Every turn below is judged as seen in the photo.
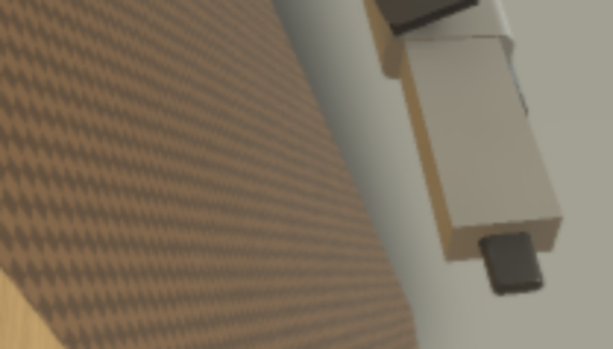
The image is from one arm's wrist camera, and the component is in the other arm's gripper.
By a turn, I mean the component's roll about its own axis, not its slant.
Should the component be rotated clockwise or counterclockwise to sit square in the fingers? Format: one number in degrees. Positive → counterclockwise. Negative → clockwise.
26
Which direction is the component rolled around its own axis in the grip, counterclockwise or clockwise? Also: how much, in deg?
clockwise, 26°
